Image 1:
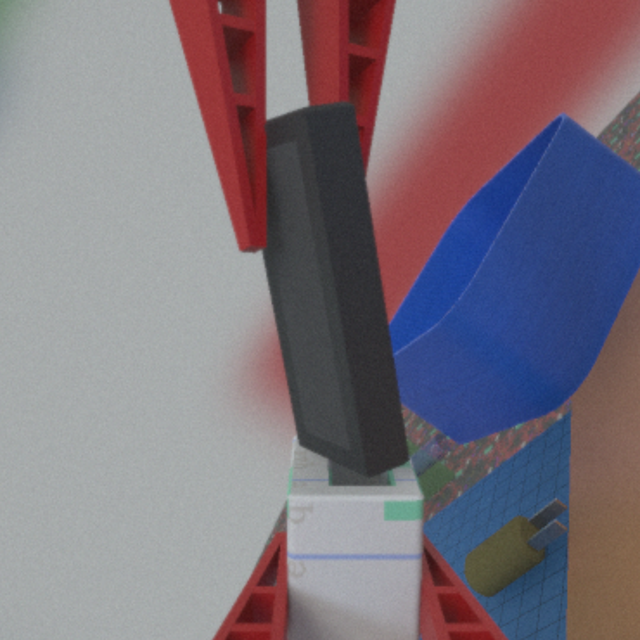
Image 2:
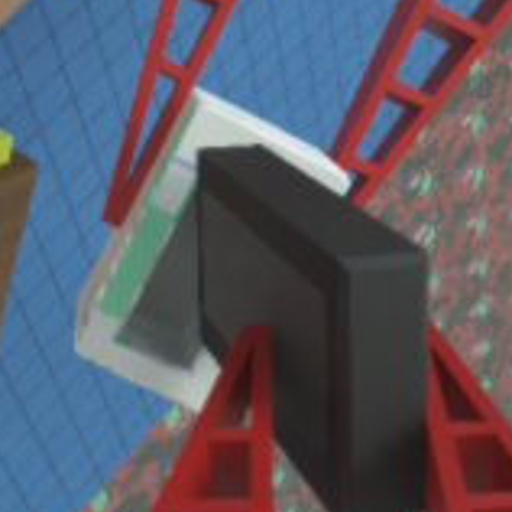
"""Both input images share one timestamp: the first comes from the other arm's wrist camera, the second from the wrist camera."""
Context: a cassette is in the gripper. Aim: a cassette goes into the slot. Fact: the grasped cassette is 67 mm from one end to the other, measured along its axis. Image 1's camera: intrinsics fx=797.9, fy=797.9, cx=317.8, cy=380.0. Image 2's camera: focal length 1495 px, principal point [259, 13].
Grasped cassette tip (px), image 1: [351, 456]
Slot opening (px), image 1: [358, 460]
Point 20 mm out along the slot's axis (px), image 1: [359, 367]
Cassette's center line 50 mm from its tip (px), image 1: [308, 209]
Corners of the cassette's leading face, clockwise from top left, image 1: [306, 449], [336, 438], [403, 465], [369, 478]
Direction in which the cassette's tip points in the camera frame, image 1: [0.17, 0.95, 0.25]
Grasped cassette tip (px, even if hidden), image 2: [228, 240]
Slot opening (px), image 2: [200, 264]
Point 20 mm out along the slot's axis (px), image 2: [208, 294]
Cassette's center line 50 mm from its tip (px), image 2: [334, 342]
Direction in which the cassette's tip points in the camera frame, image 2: [-0.26, -0.08, 0.96]
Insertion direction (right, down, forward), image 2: [-0.09, -0.03, 1.00]
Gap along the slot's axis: 2.5 mm
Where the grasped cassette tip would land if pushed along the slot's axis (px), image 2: [227, 237]
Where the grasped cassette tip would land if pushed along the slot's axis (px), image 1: [351, 468]

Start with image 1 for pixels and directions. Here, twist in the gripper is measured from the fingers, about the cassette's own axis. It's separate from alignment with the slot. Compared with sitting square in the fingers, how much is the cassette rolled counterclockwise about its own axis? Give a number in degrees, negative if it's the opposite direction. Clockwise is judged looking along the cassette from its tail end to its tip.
-1

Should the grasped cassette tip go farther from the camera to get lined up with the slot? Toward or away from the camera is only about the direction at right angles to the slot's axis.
Yes

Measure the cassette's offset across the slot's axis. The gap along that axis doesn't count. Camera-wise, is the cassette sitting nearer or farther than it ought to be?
nearer

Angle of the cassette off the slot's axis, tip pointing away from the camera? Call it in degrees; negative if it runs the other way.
+2

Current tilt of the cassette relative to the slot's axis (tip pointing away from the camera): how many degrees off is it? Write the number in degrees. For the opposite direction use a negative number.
+2

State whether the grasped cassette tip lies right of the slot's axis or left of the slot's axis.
Left

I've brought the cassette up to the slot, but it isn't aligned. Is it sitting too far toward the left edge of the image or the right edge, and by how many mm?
The left edge, 1.4 mm

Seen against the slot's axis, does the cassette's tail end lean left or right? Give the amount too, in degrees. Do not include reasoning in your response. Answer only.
Left, 10°

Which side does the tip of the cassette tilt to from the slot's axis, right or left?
Right

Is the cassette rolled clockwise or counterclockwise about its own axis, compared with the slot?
Counterclockwise

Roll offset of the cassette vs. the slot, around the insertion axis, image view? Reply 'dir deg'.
ccw 29

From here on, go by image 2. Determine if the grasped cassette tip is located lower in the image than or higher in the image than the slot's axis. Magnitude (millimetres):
Higher, 3.9 mm

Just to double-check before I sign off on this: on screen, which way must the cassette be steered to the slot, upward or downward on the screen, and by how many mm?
Downward, 3.9 mm
